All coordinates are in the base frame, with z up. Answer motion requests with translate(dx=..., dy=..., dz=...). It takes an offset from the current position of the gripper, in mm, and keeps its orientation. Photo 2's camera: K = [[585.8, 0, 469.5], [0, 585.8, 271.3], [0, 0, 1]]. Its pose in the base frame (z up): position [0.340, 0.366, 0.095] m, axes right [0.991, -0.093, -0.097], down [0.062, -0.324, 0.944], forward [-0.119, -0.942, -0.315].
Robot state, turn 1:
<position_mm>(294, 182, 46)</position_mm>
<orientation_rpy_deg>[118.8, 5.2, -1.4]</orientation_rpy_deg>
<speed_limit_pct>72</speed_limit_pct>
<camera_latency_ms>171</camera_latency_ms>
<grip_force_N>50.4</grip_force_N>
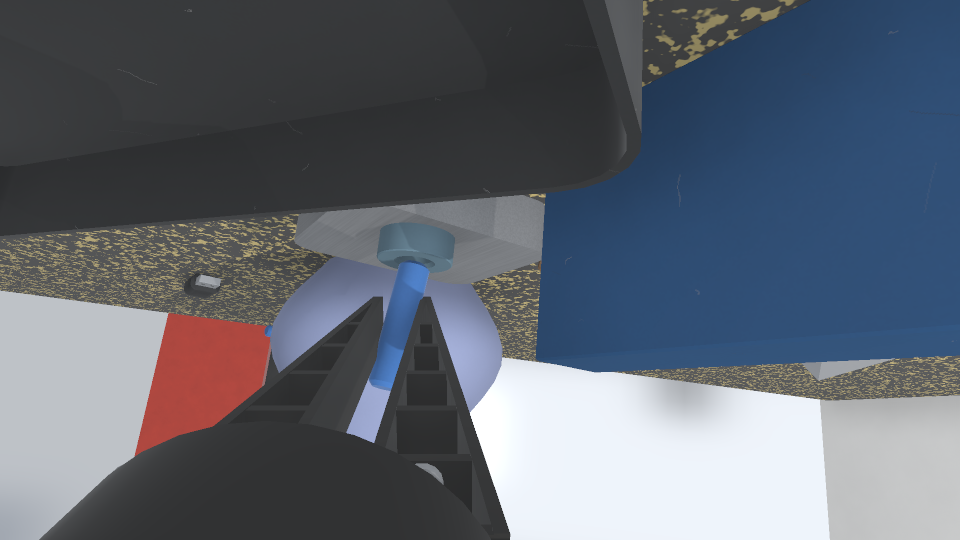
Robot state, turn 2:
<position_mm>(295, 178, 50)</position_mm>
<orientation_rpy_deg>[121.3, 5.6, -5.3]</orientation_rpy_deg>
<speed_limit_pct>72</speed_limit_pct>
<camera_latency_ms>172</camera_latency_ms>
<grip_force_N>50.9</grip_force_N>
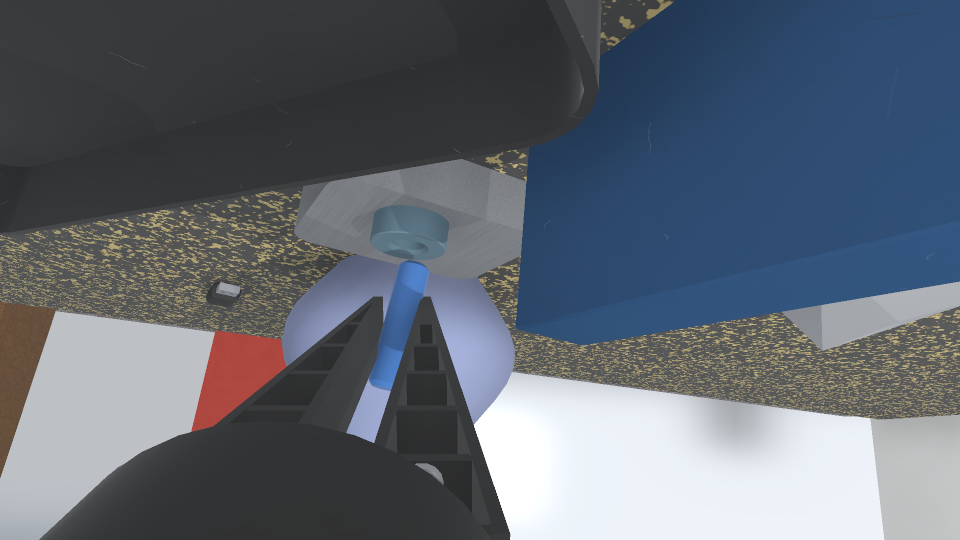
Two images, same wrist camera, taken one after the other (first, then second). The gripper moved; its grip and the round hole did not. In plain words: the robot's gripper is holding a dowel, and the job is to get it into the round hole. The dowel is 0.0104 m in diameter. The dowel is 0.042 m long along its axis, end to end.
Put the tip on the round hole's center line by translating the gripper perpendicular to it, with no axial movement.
translate(dx=-2, dy=4, dz=0)
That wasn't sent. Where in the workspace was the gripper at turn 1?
(294, 182, 46)
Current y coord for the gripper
178 mm
